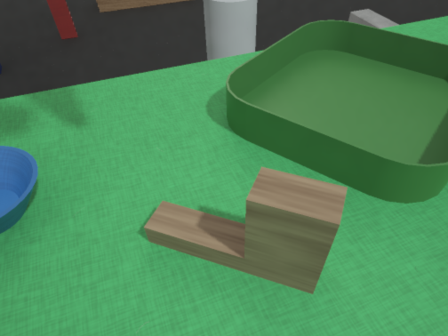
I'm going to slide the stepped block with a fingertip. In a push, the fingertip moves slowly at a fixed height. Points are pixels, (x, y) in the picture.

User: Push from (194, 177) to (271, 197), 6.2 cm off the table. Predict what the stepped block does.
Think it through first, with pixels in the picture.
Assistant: In the picture, it goes mostly right.
The center of mass is at (262, 235). Projected to the push's height, it's at (266, 196).
The push's line passes through the center of mass.
Pushing right, through the center of mass, slides it with almost no turn.
Answer: It slides along with almost no turn.
